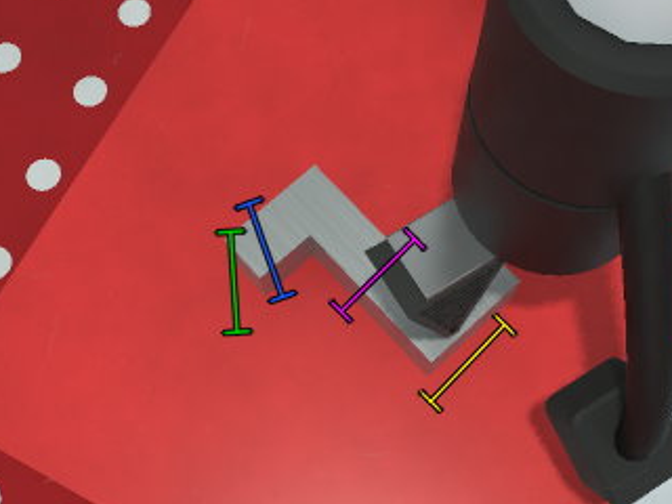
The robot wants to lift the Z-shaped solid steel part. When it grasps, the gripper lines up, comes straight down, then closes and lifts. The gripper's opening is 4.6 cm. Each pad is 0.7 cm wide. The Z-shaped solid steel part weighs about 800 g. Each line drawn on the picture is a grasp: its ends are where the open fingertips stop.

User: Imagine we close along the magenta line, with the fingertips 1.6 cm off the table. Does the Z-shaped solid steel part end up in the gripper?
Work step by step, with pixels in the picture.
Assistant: Open fingertips: [341, 311] and [414, 239]
Way in: clear.
The fingers overlap it by 1.2 cm from their tips.
Width at the pads: 2.3 cm
Once gripped, the pads press on it head-on.
Weight: about 800 g
Center of mass: [371, 270], 0.4 cm horizontally from the middle of where it's gripped
The pads can hold that.
Answer: Yes
